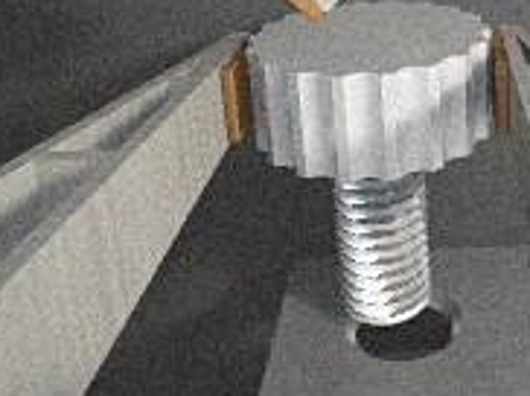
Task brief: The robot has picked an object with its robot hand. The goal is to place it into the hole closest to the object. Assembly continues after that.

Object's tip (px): (386, 295)
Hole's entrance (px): (403, 319)
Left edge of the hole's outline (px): (354, 323)
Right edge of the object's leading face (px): (427, 292)
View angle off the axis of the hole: 53 deg
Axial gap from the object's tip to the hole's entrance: 3 mm
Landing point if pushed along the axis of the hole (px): (386, 308)
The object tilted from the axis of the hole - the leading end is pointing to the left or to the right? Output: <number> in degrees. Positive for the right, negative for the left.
1
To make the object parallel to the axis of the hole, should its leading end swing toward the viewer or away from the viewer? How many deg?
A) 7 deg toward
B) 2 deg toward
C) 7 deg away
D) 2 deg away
B
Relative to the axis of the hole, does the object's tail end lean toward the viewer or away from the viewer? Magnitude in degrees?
Toward, 2 deg
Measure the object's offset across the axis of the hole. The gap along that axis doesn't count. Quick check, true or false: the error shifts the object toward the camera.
False
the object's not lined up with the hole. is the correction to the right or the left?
to the right
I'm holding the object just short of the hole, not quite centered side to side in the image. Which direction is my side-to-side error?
Leftward.
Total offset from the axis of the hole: 5 mm
